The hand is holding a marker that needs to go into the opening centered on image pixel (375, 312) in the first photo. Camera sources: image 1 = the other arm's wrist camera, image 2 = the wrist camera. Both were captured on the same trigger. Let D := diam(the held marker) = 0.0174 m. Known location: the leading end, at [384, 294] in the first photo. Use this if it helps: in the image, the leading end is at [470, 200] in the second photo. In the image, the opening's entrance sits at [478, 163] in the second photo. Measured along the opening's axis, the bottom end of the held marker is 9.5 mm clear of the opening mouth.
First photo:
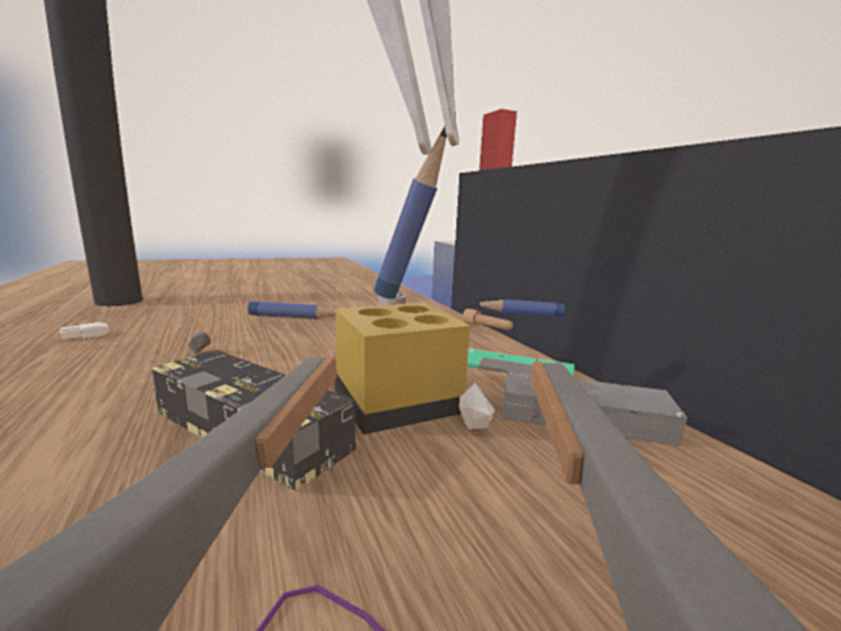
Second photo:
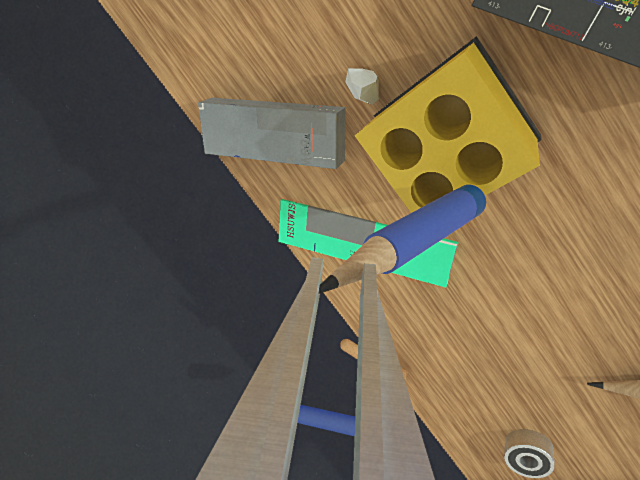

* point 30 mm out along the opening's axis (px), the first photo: [375, 268]
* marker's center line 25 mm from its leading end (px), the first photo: [396, 262]
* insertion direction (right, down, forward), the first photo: [-0.04, 0.96, 0.28]
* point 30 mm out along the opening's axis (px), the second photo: [473, 184]
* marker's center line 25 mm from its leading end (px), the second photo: [447, 214]
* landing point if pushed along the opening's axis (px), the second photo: [472, 193]
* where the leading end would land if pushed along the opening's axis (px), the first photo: [384, 306]
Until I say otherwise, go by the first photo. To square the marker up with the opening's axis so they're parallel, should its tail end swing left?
yes
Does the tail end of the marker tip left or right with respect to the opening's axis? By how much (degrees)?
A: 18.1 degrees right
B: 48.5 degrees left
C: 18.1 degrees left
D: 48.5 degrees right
A
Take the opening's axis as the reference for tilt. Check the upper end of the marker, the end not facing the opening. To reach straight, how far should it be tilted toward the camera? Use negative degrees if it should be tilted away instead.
-9.9°
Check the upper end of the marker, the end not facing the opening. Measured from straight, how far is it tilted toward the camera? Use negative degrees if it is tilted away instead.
9.9°
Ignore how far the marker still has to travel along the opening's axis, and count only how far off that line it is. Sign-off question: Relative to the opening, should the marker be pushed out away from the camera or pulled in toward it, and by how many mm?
In toward the camera, 15.5 mm
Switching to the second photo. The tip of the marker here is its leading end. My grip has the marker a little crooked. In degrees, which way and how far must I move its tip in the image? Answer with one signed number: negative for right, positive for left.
20.6°
